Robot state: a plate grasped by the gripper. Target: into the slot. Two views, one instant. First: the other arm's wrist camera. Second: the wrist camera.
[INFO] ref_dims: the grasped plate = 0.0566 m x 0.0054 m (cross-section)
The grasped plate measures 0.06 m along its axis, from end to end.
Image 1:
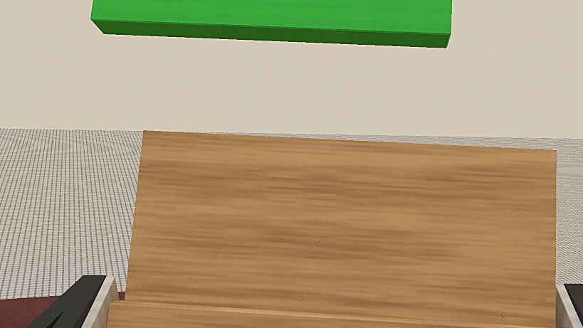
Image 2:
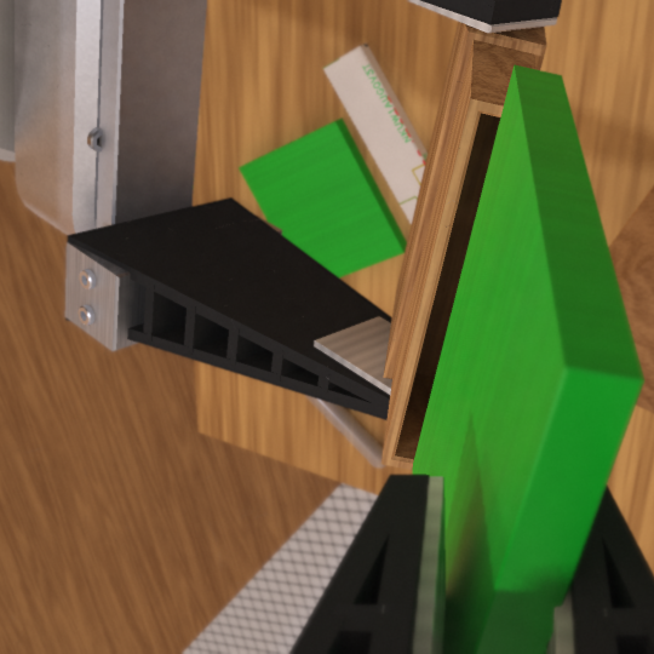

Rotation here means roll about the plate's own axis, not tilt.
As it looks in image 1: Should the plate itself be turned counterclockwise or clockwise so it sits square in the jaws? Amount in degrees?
13 degrees clockwise
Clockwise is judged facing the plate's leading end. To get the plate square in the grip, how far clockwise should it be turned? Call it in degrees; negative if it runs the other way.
13
